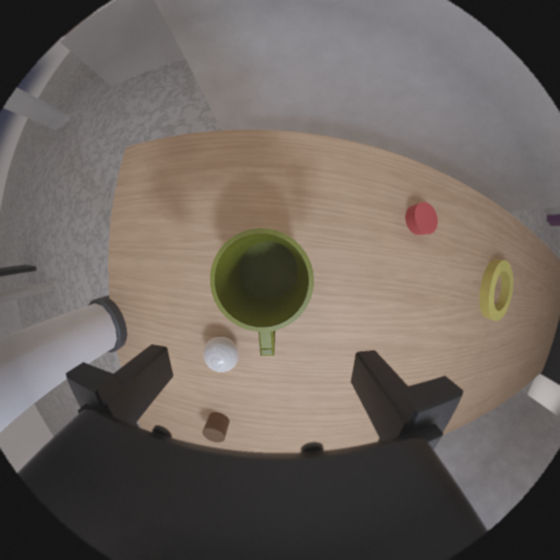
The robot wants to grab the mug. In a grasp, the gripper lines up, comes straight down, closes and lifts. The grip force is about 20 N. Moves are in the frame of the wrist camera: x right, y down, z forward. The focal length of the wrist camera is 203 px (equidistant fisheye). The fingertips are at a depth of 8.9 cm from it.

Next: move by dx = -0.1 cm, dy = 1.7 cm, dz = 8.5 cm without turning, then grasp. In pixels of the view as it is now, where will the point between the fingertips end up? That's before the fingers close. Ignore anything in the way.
(267, 346)

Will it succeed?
Yes.

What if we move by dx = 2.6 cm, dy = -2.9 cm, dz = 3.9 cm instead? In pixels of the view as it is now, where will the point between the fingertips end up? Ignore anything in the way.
(304, 300)

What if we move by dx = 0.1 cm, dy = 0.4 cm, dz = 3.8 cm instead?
(266, 350)

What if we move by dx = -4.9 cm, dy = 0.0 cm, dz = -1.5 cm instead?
(152, 371)

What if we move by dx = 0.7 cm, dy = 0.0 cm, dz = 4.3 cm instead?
(275, 342)

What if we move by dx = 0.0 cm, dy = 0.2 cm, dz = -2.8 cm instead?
(250, 406)

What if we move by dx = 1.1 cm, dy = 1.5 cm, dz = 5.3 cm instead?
(281, 357)

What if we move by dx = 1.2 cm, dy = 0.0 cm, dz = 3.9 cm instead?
(282, 344)
